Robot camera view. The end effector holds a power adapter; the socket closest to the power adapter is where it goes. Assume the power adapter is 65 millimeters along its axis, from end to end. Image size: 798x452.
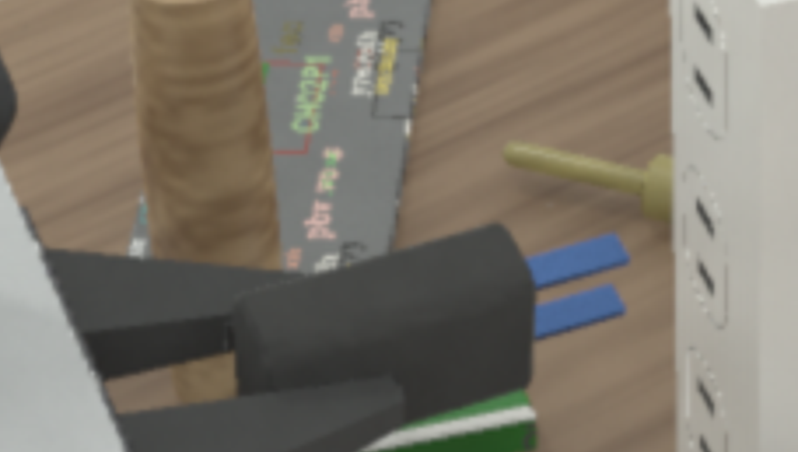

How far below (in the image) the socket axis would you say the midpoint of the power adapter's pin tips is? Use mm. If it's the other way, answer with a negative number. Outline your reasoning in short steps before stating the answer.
Tip at (621, 273), socket at (705, 247)
Gap along the axis ≈ 14.8 mm
Pushed straight in, it lands at (705, 254)
Its miss has a component of 7.3 px down in the image
Scale that way ≈ 5.91 px/mm
Offset = 7.3 / 5.91 = 1.2 mm
Answer: +1.2

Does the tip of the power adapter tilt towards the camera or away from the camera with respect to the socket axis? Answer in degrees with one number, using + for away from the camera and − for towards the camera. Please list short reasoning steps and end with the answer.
If it were straight, the power adapter would be seen about 77° from end-on
It's seen about 73° from end-on
Its back end leans 77 - 73 = 4° towards the camera, so its tip points away from the camera
Answer: +4

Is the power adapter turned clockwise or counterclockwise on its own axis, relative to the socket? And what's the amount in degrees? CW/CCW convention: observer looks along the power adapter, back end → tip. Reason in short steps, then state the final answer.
Across its tip, its midline runs from (614, 260) to (629, 286)
Matched to the socket, that would run from (614, 263) to (629, 284)
So it's rolled about 10° clockwise
Answer: 10° clockwise

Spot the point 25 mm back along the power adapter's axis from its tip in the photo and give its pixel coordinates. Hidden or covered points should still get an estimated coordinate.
(482, 314)

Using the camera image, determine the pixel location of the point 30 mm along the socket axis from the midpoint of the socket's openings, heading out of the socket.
(533, 285)

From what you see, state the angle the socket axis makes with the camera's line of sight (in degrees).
75

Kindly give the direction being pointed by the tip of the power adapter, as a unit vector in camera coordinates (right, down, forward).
[0.87, -0.26, 0.43]

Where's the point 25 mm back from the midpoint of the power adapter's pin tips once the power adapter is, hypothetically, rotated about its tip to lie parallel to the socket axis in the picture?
(477, 306)
